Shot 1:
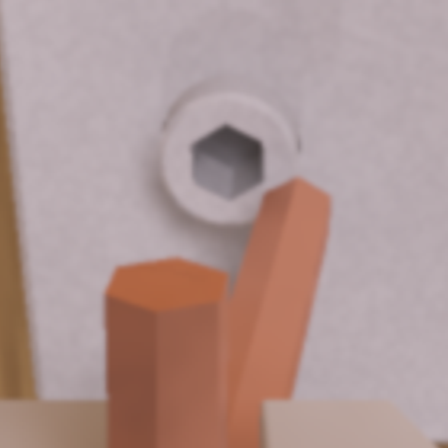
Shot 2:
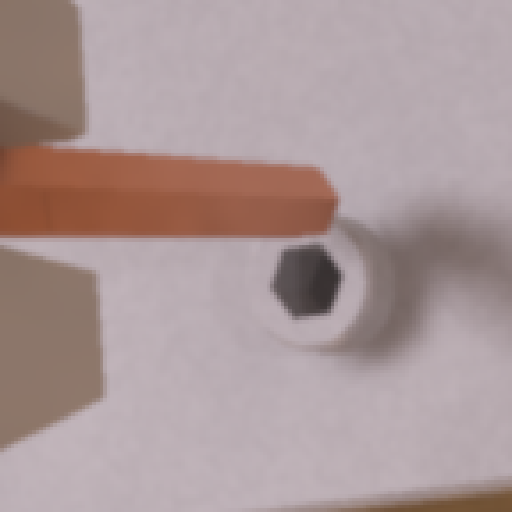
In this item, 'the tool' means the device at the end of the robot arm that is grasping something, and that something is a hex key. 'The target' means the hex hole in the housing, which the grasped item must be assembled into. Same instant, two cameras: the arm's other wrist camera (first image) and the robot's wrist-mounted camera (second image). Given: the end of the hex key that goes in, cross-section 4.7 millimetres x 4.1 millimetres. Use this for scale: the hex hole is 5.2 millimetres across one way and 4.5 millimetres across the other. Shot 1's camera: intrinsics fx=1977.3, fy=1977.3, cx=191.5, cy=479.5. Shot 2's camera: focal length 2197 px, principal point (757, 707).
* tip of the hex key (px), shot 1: (297, 210)
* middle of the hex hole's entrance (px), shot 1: (227, 163)
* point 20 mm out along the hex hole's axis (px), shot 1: (207, 297)
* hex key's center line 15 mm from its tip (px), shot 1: (269, 314)
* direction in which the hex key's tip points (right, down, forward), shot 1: [0.15, -0.50, 0.86]
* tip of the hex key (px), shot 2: (307, 202)
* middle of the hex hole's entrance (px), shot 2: (306, 281)
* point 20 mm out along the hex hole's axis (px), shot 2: (146, 258)
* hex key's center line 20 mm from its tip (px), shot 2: (146, 196)
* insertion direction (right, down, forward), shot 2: [0.24, -0.12, 0.96]
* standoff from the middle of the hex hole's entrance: 2.9 mm
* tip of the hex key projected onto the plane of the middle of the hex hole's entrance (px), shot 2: (327, 207)
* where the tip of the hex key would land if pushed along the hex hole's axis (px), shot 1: (298, 192)
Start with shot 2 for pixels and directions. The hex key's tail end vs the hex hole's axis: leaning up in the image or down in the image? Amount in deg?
4.3° down
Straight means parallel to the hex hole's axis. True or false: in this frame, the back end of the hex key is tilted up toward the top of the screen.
False
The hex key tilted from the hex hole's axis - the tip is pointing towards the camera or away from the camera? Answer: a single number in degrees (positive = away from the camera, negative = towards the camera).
1.4
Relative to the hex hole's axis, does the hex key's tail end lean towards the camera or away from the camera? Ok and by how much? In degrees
1.4° towards
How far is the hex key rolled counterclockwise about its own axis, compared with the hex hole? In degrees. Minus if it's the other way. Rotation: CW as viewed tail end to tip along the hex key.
-3.3
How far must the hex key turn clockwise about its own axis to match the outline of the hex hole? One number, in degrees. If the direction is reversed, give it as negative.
-3.3
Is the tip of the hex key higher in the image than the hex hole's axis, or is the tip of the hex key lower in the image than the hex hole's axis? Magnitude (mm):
4.7 mm higher
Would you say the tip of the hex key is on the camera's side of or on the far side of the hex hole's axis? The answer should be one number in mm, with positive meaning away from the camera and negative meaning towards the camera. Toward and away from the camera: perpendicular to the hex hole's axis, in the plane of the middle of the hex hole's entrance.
-0.7
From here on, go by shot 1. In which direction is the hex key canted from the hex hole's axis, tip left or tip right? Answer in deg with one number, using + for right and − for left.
4.5
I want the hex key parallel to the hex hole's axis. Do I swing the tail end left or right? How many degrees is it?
4.5° right
